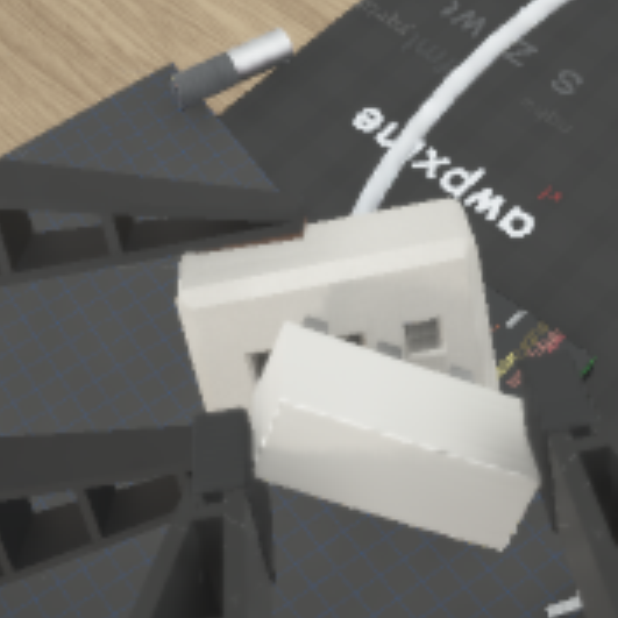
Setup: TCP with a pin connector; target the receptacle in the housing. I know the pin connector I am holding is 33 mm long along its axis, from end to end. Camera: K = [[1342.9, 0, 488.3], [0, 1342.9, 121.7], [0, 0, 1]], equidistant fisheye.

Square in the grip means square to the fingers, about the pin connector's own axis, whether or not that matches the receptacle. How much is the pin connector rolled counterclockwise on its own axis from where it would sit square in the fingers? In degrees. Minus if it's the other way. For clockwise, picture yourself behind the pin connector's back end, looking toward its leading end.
-31

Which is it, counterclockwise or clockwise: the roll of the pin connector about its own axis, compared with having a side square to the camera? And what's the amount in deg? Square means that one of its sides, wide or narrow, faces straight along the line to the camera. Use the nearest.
26 degrees clockwise

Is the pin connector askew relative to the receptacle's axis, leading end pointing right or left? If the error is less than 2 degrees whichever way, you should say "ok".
Right

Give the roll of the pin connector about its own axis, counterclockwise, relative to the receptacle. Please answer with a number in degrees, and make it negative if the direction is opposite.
-32

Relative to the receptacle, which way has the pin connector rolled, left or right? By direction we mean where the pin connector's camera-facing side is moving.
Right

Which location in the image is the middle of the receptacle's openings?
[346, 353]

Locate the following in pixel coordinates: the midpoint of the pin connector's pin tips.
[385, 353]

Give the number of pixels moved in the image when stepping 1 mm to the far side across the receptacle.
5.6

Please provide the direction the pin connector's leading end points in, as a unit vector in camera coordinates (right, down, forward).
[-0.11, -0.35, 0.93]

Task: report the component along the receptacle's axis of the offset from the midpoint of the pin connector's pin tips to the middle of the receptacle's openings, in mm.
1

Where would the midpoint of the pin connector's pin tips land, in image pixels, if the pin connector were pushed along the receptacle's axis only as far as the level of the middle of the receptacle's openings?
[385, 350]

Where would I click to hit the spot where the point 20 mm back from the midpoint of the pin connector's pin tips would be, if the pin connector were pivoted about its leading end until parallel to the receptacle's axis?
[399, 423]

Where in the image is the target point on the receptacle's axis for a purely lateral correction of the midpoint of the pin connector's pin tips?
[347, 356]
